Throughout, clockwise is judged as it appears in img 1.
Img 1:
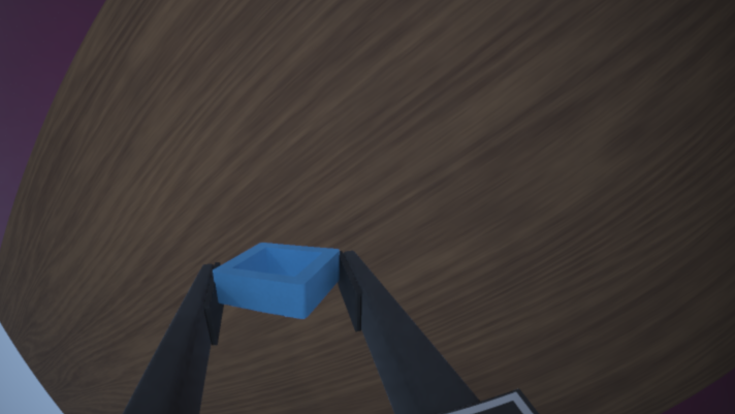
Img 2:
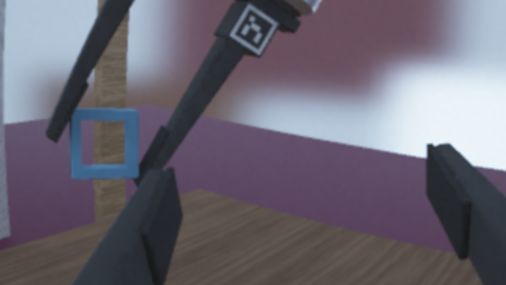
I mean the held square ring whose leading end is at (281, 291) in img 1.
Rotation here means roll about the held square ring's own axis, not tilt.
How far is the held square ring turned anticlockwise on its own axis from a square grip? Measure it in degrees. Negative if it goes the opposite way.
-29

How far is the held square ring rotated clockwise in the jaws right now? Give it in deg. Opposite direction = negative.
29
